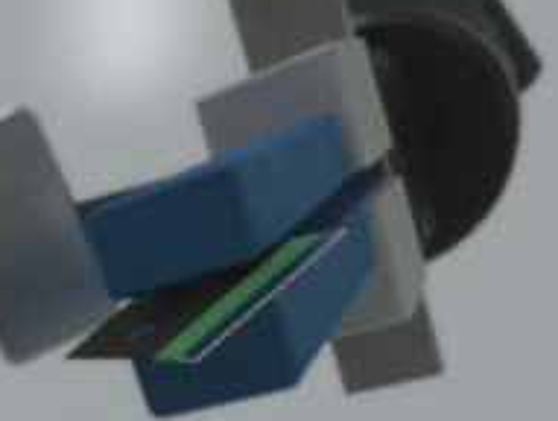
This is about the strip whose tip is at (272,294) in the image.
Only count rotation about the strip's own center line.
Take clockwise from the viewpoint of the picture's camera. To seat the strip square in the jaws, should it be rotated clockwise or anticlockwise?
Clockwise
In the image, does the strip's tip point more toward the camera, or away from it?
Toward
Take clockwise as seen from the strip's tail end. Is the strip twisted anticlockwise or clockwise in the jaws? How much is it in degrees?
16.4 degrees clockwise
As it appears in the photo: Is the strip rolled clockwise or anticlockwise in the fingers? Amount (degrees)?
16.4 degrees anticlockwise
